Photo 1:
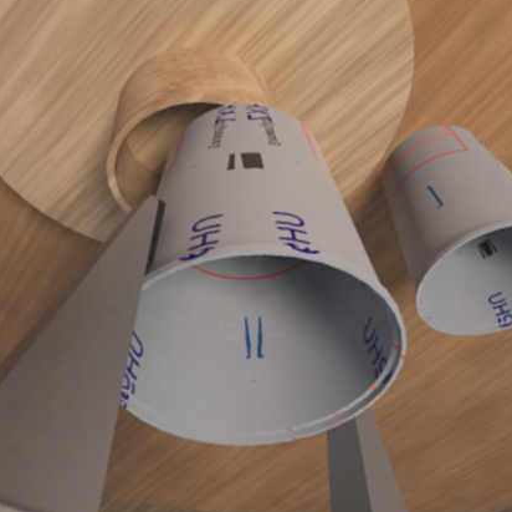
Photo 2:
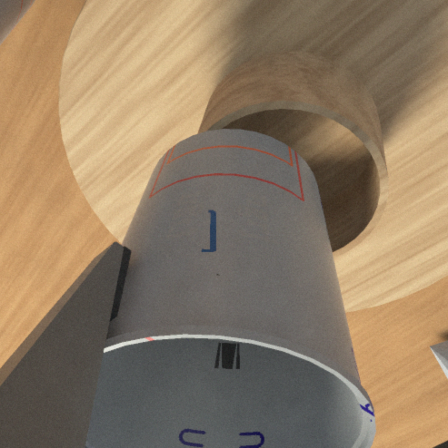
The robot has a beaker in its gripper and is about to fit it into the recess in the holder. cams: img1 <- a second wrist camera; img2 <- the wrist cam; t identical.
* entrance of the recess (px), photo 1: [200, 174]
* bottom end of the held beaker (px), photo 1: [246, 172]
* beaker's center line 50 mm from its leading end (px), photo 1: [250, 278]
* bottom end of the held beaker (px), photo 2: [233, 200]
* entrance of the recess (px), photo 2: [284, 192]
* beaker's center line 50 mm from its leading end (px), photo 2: [221, 330]
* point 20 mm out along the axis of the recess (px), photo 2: [281, 233]
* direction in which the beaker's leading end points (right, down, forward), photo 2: [0.05, -0.67, 0.74]
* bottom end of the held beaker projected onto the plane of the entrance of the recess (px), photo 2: [234, 194]
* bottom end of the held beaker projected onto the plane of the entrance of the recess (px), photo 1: [245, 166]
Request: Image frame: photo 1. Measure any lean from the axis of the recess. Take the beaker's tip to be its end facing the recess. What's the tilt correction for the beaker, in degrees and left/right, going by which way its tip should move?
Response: 3° left
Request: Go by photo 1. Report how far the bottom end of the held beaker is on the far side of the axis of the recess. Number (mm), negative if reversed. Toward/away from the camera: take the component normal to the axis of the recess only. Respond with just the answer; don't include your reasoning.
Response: -1.6
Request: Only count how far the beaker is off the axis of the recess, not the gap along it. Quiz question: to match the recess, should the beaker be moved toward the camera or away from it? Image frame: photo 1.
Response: Away from it
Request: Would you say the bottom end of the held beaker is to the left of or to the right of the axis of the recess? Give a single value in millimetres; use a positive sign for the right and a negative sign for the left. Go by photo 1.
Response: 15.8
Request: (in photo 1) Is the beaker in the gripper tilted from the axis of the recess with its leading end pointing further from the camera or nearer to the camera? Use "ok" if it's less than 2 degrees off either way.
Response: further
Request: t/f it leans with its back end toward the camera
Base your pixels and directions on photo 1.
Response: true
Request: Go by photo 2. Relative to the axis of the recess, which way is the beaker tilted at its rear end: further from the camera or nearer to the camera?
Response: further
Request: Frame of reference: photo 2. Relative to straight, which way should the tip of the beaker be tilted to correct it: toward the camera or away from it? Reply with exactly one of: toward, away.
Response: away
